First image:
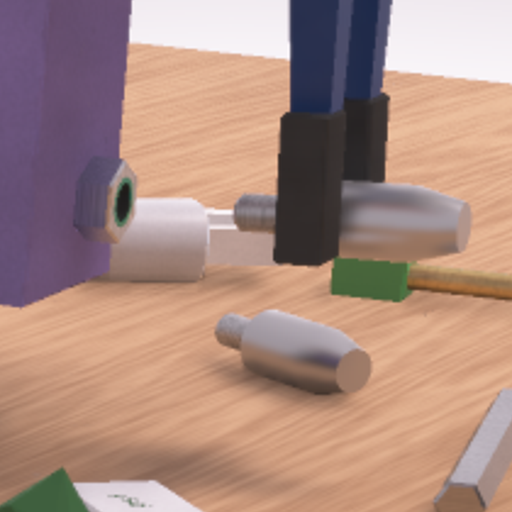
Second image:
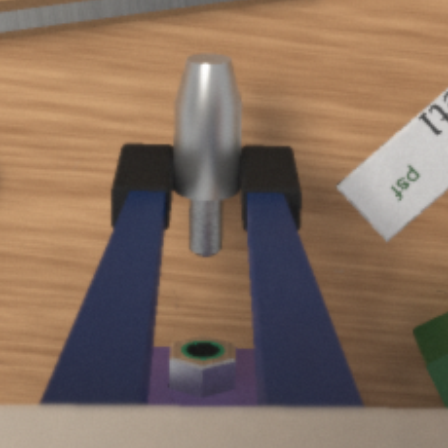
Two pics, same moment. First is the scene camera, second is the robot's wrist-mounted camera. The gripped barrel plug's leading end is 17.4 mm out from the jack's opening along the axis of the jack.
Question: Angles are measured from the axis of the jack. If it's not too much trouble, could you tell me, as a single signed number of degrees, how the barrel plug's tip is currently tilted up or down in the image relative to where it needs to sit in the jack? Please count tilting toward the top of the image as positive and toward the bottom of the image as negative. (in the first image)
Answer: -2.8°
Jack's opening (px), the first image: [123, 202]
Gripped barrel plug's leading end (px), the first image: [237, 211]
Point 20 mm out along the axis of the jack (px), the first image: [254, 218]
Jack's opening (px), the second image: [202, 350]
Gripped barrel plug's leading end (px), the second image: [205, 252]
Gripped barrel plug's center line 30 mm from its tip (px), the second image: [208, 75]
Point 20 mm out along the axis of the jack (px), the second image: [205, 235]
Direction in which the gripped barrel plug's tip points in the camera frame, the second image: [-0.03, 0.98, 0.22]
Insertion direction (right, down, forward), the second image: [-0.03, 0.98, 0.17]
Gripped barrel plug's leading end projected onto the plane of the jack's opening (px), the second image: [202, 351]
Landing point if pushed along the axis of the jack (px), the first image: [123, 198]

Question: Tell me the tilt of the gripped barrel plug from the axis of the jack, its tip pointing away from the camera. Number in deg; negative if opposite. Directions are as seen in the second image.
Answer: 2.8

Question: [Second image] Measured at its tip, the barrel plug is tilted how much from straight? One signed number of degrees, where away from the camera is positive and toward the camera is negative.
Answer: +2.8°
